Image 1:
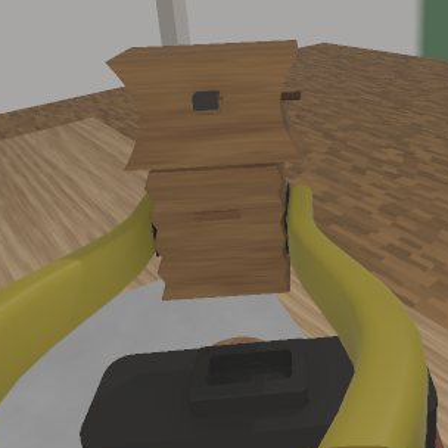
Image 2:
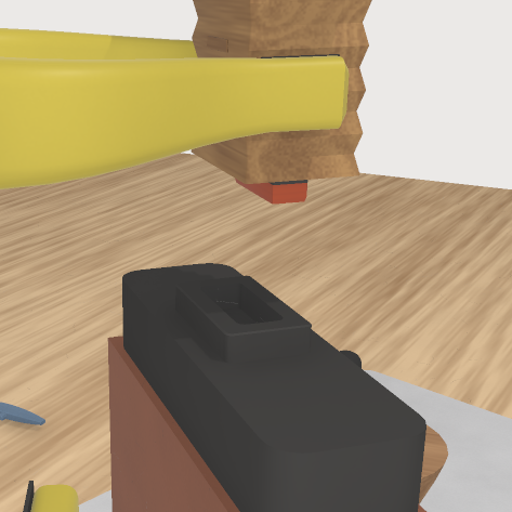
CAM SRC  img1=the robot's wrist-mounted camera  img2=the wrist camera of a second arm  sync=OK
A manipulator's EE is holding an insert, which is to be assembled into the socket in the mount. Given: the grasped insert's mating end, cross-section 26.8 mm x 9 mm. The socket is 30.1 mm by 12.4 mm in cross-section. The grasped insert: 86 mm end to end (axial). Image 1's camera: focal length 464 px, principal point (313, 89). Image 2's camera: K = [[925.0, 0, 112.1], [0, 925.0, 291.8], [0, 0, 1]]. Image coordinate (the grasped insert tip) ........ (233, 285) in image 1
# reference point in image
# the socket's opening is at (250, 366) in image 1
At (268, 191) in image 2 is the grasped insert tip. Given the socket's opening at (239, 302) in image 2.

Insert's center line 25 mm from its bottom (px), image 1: (227, 224)
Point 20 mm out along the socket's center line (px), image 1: (245, 321)
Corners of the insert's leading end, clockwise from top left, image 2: (235, 182), (265, 179), (305, 201), (272, 204)
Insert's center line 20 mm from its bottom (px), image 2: (271, 113)
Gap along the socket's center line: 27.8 mm
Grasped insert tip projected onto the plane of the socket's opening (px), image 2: (265, 293)
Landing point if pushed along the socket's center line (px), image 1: (239, 347)
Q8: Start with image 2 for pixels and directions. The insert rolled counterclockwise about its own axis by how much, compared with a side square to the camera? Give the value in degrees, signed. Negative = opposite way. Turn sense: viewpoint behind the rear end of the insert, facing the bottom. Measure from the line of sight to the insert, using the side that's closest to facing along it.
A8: +23
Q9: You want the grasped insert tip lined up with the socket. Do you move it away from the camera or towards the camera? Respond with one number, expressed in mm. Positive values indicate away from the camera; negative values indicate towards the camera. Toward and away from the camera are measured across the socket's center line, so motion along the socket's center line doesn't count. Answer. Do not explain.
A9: -7.6
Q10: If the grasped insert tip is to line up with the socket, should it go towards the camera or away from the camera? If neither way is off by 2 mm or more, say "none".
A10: Towards
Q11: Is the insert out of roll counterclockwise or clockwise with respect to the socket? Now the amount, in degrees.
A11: 2° clockwise
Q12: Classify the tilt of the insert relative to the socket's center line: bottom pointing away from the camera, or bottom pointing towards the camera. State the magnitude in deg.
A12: 0°
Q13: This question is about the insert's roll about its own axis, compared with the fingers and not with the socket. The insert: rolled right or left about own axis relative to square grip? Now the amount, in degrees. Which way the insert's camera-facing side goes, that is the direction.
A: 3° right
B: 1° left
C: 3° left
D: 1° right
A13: A
